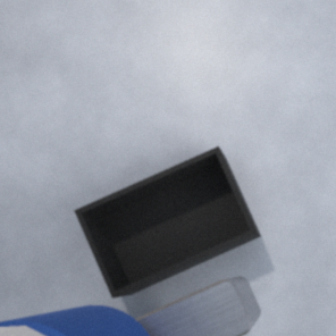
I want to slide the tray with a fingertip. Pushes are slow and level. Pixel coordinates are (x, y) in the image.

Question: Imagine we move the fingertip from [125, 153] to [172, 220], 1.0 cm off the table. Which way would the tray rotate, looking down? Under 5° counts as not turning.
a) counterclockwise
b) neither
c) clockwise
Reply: b
